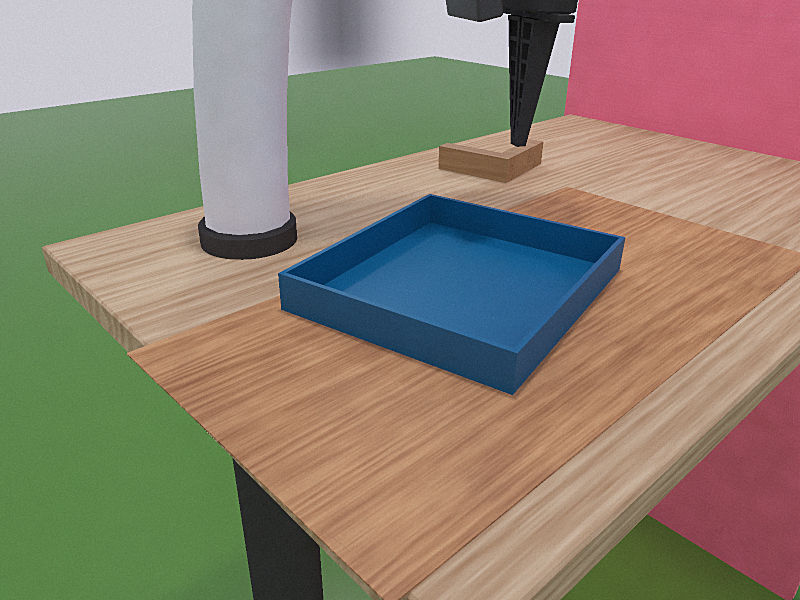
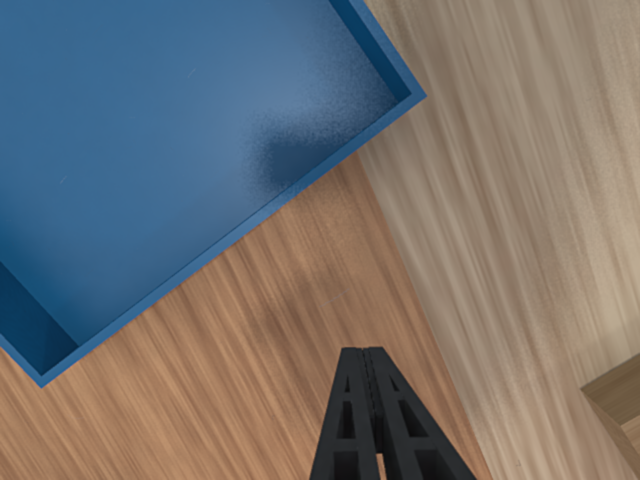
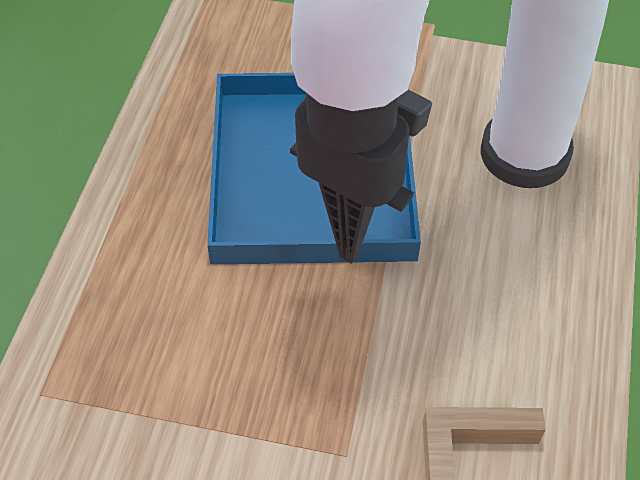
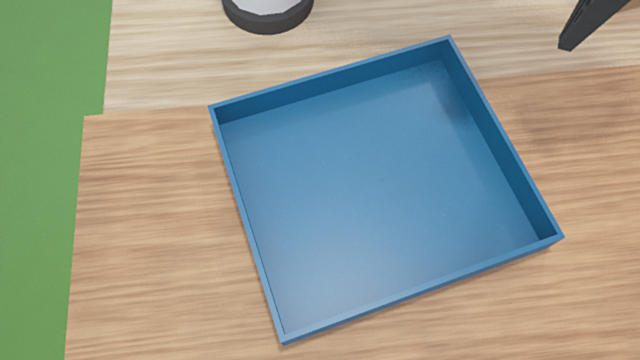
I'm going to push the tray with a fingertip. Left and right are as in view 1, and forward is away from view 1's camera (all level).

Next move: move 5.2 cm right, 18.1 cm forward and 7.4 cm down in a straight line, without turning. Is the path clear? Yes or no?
No
